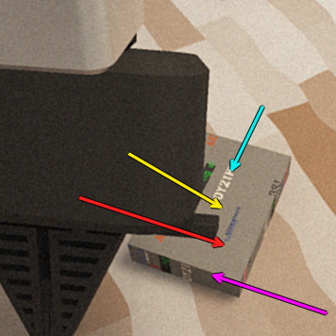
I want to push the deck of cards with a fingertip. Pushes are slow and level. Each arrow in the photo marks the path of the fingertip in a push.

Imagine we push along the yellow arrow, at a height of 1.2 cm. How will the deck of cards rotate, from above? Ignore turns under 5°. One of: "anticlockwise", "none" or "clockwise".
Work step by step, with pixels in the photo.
The push goes from (129, 154) to (220, 206).
In the photo, it goes mostly right.
The center of mass is at (214, 206).
The push's line passes through the center of mass.
Pushing right, through the center of mass, slides it with almost no turn.
Answer: none
